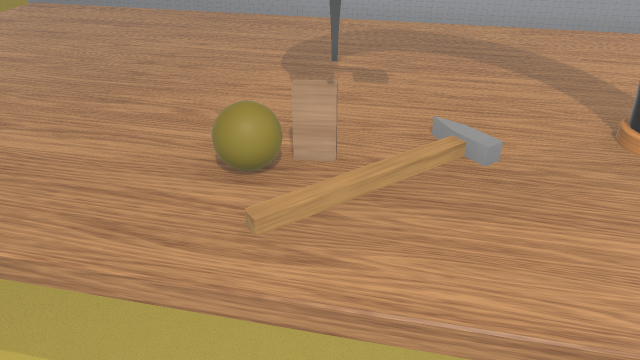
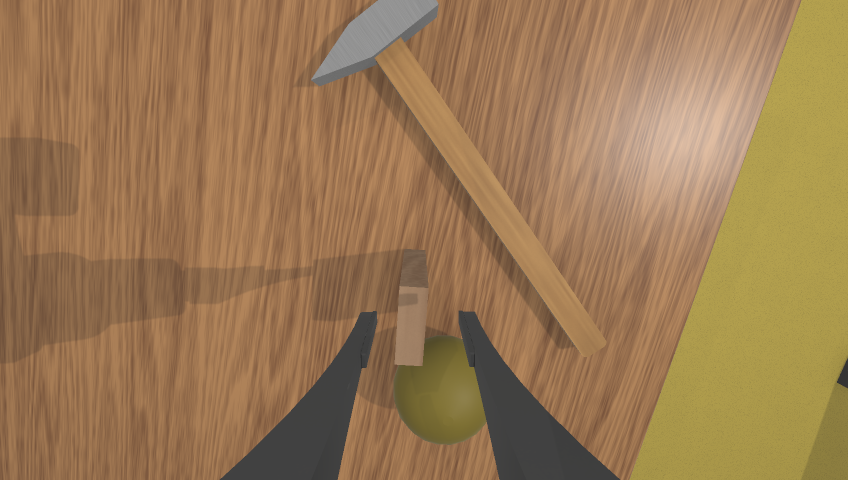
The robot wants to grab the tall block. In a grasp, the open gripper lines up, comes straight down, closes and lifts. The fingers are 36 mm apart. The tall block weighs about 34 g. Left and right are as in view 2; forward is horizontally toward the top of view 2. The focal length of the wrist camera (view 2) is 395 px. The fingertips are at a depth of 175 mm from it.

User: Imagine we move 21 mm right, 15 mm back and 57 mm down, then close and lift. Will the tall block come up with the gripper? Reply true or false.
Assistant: false

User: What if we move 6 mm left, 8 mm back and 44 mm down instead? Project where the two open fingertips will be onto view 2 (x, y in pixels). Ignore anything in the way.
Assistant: [374, 299] and [439, 298]

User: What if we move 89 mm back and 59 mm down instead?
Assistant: [389, 410] and [446, 410]
